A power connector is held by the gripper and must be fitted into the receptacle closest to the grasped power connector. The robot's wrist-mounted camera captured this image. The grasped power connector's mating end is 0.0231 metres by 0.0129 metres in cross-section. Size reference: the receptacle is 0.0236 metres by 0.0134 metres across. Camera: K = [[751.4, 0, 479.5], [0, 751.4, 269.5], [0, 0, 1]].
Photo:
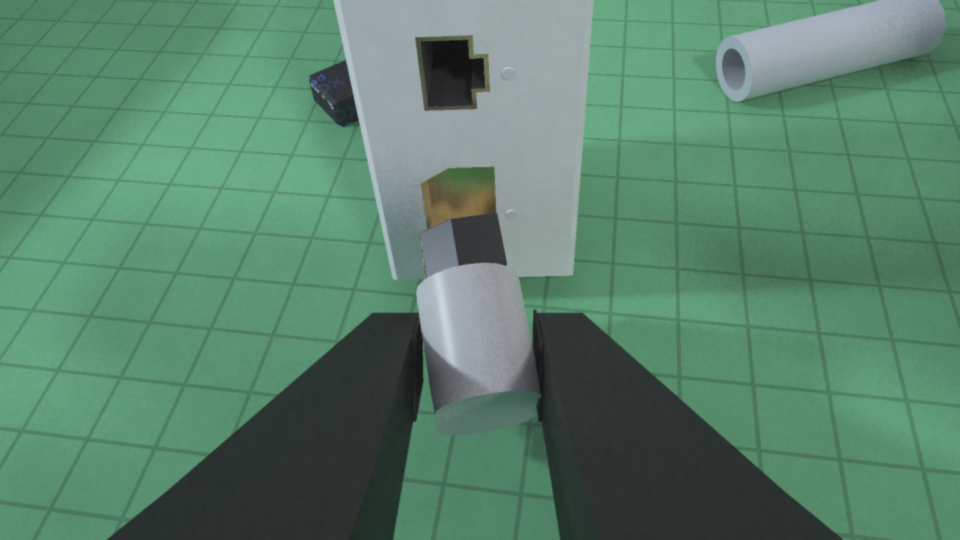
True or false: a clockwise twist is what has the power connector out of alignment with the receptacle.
True
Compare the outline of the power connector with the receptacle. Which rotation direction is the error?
Clockwise
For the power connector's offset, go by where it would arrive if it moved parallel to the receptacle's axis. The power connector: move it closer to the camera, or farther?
Farther
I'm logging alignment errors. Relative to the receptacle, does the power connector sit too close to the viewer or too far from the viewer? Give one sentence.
It sits too close to the viewer.
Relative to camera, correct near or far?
Far
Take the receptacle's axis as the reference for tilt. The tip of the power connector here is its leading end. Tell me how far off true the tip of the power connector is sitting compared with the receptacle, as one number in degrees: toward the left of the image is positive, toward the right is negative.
11°
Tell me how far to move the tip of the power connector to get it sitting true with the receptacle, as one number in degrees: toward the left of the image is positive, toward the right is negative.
-11°
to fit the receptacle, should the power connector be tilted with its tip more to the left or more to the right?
right
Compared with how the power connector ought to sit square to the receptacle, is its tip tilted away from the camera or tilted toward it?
Toward it
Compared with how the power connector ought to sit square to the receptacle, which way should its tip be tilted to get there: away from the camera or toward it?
Away from the camera
